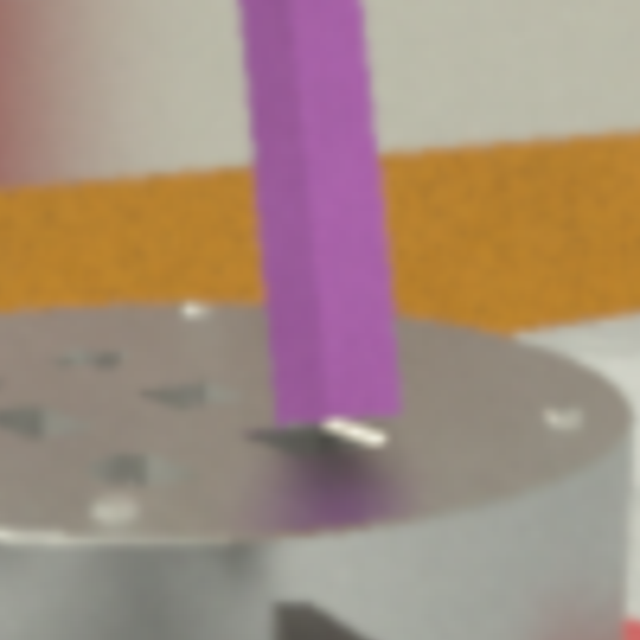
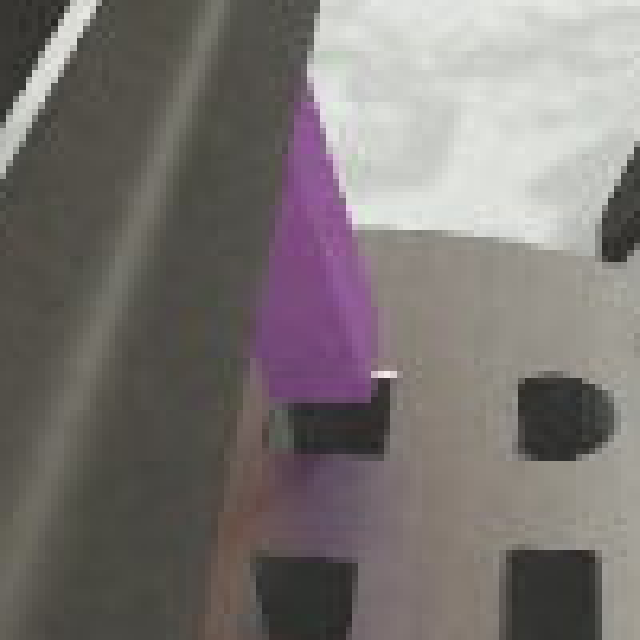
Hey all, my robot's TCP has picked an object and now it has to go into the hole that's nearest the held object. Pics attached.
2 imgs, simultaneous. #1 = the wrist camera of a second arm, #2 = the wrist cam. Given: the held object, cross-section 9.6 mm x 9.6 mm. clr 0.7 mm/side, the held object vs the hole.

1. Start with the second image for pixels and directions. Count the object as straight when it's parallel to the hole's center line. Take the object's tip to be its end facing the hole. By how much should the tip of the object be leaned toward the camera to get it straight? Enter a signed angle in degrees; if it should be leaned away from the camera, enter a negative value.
13°
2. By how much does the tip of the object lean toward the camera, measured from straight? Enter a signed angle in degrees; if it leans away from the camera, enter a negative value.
-13°
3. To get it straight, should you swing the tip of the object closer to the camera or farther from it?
closer
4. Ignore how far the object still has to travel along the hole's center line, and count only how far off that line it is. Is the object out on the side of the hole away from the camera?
Yes
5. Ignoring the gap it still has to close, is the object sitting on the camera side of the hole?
No
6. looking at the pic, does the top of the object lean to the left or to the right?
left
